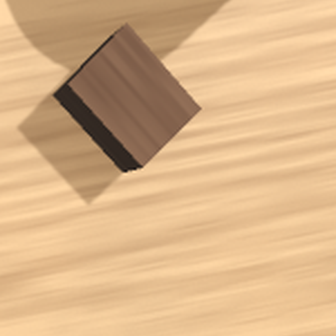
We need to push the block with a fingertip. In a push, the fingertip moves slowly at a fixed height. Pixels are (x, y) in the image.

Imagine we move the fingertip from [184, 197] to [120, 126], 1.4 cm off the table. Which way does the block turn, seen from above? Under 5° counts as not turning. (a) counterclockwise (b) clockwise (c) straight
b
